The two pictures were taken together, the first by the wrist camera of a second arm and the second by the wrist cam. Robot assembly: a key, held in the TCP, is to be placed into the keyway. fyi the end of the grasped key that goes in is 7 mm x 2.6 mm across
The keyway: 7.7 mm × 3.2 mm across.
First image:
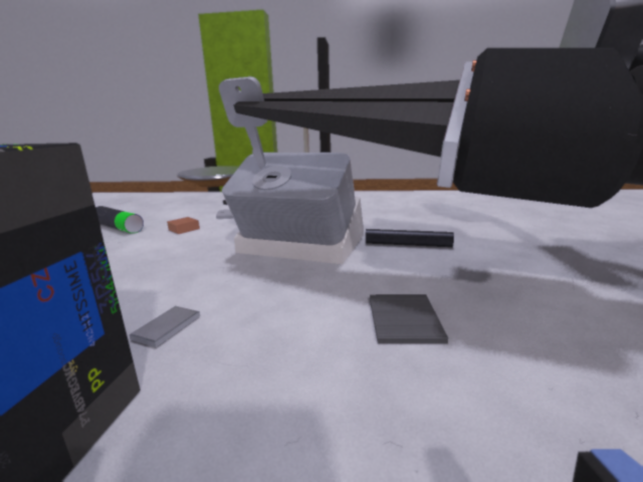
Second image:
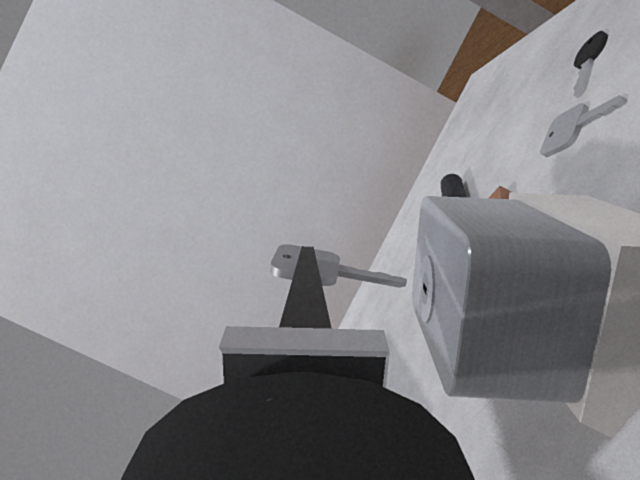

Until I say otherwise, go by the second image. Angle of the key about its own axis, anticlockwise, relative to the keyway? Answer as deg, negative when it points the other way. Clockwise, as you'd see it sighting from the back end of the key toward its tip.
-5
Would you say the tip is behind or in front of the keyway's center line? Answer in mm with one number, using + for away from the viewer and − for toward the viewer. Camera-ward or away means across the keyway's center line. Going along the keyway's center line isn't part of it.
5
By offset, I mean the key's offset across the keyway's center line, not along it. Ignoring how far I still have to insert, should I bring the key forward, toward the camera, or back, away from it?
I should bring it forward.
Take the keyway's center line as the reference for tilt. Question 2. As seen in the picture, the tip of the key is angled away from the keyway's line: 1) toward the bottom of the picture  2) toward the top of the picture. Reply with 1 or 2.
1
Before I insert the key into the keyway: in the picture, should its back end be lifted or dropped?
Dropped
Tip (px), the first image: (262, 168)
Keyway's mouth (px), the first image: (271, 176)
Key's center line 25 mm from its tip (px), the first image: (251, 131)
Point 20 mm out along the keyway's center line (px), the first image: (263, 150)
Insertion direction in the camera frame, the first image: [0.16, 0.72, 0.68]
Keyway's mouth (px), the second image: (424, 288)
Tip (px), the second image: (406, 282)
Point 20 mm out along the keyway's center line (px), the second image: (375, 286)
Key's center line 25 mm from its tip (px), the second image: (347, 271)
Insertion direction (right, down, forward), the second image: [1.00, 0.05, -0.03]
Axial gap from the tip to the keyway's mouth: 7 mm
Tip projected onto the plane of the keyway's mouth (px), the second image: (422, 283)
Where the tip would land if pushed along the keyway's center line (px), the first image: (264, 176)
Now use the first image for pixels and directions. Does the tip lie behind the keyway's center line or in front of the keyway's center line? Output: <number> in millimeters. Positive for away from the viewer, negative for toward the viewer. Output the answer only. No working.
3
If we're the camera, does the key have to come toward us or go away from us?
toward us
